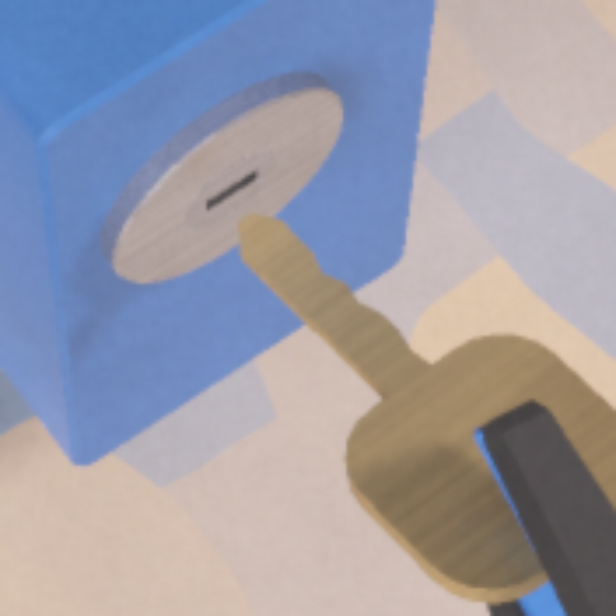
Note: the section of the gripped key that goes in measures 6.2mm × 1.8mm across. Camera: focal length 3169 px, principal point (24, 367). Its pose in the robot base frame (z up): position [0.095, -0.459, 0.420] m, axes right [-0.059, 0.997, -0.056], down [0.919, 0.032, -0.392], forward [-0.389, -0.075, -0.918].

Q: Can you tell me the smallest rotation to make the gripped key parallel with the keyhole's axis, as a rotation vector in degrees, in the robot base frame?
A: [-7, 9, -3]
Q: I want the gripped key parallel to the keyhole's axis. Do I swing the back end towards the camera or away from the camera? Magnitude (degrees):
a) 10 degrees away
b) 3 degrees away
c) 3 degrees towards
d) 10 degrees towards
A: a
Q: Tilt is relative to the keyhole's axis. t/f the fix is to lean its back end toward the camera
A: false
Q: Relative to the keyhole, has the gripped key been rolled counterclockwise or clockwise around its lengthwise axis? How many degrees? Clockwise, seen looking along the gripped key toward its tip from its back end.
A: Hard to tell from this view: probably between 6 degrees clockwise and 23 degrees counterclockwise. A closer look or another angle would help.
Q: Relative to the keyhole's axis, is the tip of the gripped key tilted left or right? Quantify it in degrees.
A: 6 degrees left
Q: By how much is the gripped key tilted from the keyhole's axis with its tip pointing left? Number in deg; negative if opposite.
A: 6
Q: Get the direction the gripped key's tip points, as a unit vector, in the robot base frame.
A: [-0.74, -0.64, -0.19]
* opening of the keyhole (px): (231, 190)
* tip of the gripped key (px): (245, 222)
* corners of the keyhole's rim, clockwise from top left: (205, 201), (256, 169), (256, 179), (205, 211)
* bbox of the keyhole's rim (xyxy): [205, 169, 256, 211]
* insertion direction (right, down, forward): [-0.56, -0.75, 0.35]
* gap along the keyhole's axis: 4.3 mm
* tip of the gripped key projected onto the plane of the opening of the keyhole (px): (222, 193)
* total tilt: 12 degrees
